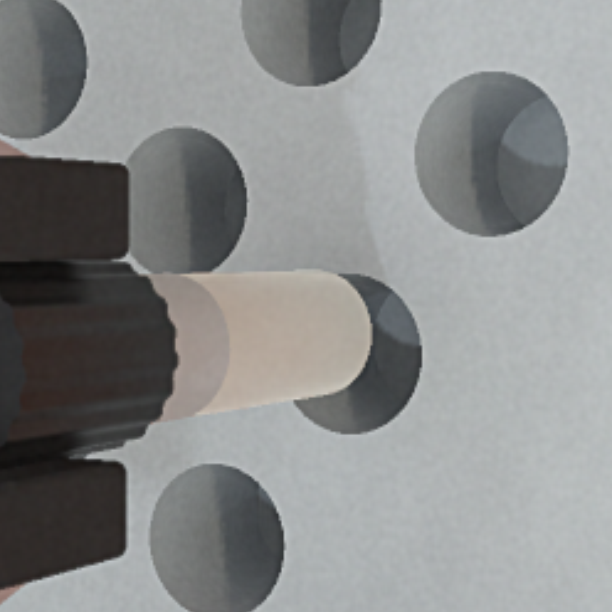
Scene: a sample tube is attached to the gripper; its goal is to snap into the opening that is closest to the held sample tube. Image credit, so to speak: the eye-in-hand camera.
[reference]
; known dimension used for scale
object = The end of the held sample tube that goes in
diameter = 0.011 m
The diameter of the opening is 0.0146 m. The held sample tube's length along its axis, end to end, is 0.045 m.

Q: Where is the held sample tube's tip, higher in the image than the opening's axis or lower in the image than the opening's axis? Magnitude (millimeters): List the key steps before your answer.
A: Tip at (323,332), opening at (348,353)
Gap along the axis ≈ 3.7 mm
Pushed straight in, it lands at (342,330)
Its miss has a component of 24.0 px up in the image
Scale that way ≈ 11.03 px/mm
Offset = 24.0 / 11.03 = 2.2 mm
Answer: 2.2 mm higher
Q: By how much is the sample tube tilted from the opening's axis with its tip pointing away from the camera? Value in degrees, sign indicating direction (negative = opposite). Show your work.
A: If it were straight, the sample tube would be seen about 28° from end-on
It's seen about 32° from end-on
Its rear end leans 32 - 28 = 4° farther from the camera, so its tip points closer to the camera
Answer: -4
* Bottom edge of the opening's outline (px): (357,434)
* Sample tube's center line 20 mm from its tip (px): (183,345)
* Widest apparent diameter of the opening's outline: 161 px
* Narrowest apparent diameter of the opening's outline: 143 px
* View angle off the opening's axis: 28°
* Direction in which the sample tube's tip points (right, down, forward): [0.40, 0.01, 0.92]
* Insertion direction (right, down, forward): [0.34, 0.01, 0.94]
